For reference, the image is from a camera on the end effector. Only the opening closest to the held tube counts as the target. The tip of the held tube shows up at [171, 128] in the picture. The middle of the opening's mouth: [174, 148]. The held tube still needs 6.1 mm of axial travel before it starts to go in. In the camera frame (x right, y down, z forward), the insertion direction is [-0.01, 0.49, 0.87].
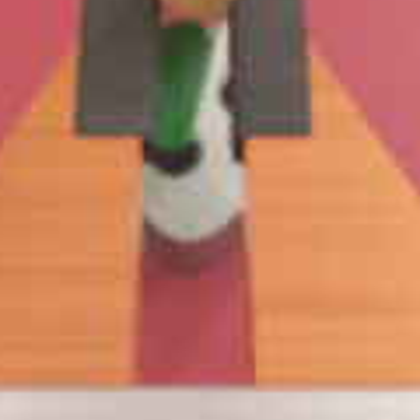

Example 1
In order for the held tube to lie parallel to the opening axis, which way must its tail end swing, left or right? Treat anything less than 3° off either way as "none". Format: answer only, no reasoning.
left

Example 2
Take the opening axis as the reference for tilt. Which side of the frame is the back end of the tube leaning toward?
Right

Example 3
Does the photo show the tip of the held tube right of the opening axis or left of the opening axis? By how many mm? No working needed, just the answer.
left, 0.3 mm

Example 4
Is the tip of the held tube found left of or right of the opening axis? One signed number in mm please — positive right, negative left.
-0.3

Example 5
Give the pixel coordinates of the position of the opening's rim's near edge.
[175, 173]

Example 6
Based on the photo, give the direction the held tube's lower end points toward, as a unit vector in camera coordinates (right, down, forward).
[-0.10, 0.49, 0.86]

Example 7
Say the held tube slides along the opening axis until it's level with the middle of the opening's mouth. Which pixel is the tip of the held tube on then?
[171, 140]
